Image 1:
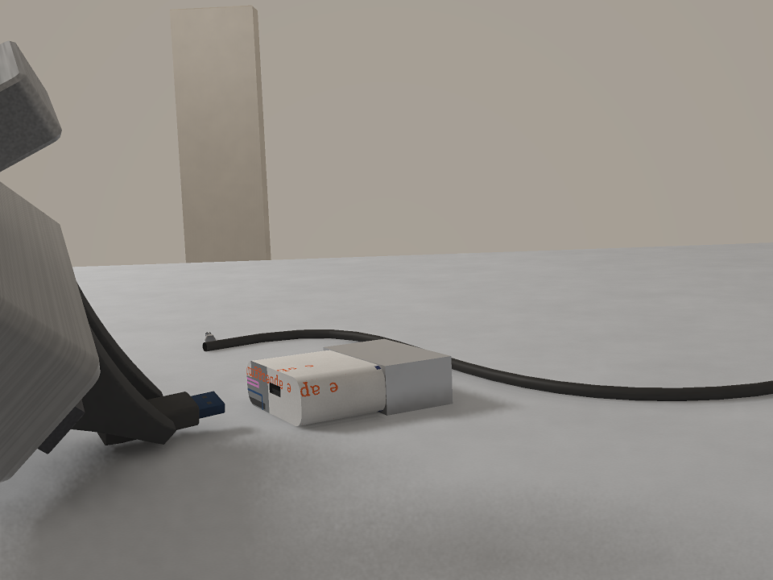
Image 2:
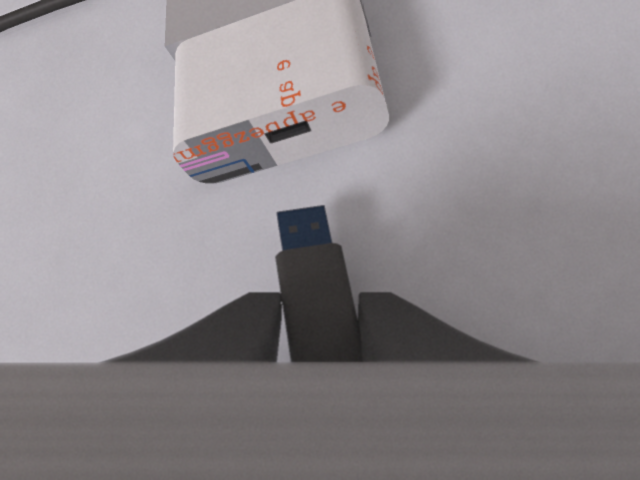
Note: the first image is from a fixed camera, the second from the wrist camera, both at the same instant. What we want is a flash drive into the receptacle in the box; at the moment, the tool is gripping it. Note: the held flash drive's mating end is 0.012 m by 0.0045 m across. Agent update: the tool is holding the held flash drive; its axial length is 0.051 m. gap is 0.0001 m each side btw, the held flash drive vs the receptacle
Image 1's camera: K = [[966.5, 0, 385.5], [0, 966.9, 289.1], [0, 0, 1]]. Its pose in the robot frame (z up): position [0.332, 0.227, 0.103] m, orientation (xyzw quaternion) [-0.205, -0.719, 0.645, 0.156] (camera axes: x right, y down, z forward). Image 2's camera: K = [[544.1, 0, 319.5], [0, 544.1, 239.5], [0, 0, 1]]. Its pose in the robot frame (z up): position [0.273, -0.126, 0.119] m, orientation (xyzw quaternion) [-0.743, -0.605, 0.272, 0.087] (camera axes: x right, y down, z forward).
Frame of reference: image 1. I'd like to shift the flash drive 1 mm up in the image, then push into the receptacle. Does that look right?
No. Tilt the flash drive's back end 4 degrees up in the image, pivoting on its tip. Twist it 17 degrees counterclockwise, as seen from its back end. Then make that move, and slide it straight in.
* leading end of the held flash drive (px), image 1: (219, 401)
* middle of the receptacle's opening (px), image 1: (274, 389)
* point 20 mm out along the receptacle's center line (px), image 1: (231, 396)
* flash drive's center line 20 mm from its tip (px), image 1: (174, 412)
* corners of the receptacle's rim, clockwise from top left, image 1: (269, 382), (280, 386), (280, 397), (269, 392)
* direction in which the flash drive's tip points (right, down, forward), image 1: [0.84, -0.15, 0.51]
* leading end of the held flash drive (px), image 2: (300, 212)
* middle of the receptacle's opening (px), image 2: (288, 132)
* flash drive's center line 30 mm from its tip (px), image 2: (321, 326)
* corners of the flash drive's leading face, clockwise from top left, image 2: (276, 211), (324, 204), (324, 213), (277, 220)
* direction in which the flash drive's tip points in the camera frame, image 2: [-0.17, -0.87, 0.47]
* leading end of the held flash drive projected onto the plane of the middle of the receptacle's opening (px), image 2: (291, 134)
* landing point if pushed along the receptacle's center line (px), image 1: (275, 392)

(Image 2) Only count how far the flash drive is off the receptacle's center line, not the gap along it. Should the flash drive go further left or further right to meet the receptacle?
left

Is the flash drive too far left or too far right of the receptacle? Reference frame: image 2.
right
